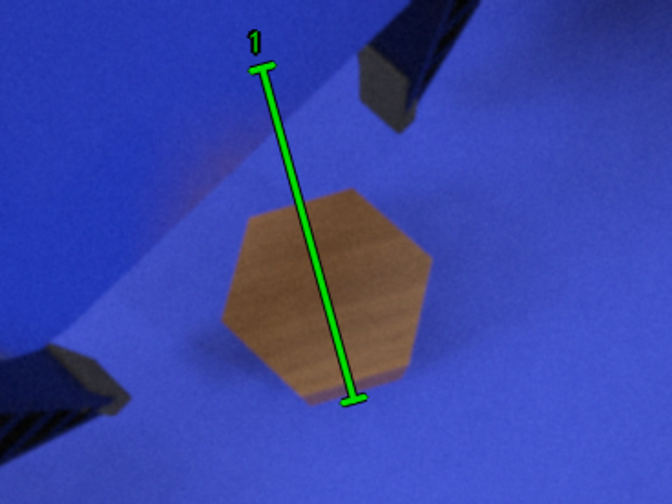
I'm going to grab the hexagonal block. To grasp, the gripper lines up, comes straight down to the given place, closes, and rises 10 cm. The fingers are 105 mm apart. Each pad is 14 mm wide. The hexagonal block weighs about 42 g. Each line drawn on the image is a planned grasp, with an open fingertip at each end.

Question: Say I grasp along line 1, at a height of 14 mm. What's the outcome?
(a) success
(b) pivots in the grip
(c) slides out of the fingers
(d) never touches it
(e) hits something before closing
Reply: a
